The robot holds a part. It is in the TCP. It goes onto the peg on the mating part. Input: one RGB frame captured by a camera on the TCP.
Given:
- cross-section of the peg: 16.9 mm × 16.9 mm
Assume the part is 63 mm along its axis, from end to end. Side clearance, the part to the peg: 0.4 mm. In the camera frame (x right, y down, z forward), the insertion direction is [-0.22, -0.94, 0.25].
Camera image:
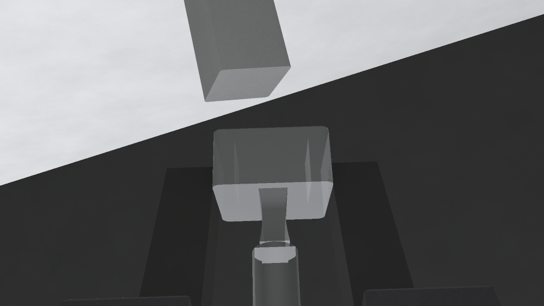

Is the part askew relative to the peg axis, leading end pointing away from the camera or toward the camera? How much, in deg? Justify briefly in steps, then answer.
If it were straight, the part would be seen about 75° from end-on
It's seen about 65° from end-on
Its tail end leans 75 - 65 = 10° toward the camera, so its leading end points away from the camera
=> away, 10°

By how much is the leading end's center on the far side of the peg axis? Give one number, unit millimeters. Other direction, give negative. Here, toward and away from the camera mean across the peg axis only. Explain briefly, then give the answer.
Leading end at [271, 151], peg at [246, 84]
Gap along the axis ≈ 13.7 mm
Pushed straight on, it lands at [259, 101]
Its miss has a component of 19.4 px away from the camera
Scale that way ≈ 1.51 px/mm
Offset = 19.4 / 1.51 = 12.8 mm
=> 12.8

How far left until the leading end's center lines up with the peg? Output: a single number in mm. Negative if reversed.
2.2

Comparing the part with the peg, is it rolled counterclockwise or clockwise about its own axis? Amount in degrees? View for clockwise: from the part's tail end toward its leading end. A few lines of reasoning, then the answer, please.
Across its leading end, its midline runs from [218, 153] to [324, 149]
Matched to the peg, that would run from [219, 145] to [320, 157]
So it's rolled about 19° counterclockwise
=> counterclockwise, 19°

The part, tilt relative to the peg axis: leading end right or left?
right

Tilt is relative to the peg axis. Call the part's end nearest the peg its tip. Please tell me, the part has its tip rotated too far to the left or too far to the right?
Too far to the right.
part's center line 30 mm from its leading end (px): [275, 271]
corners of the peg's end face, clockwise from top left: [220, 69], [292, 65], [268, 97], [204, 102]
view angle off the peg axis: 67°
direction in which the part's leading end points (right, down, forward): [-0.03, -0.91, 0.42]
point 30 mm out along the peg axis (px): [275, 209]
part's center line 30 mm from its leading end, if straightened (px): [299, 270]
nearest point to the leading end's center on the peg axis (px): [259, 139]
